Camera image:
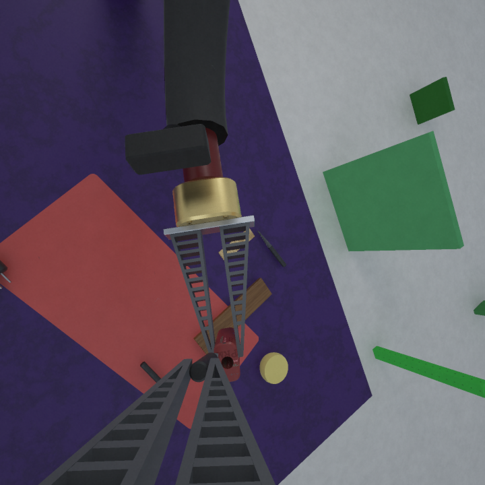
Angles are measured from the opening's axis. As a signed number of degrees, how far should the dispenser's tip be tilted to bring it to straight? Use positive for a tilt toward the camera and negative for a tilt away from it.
+13.9°

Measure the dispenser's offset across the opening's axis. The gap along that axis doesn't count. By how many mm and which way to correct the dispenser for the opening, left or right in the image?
9.5 mm right

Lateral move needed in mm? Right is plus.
9.5 mm

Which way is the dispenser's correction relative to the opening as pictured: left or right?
Right

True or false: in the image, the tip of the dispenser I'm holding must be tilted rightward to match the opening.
False

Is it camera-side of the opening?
Yes.

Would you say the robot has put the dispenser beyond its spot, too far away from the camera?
No

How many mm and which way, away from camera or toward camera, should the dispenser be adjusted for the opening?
5.8 mm away from the camera.
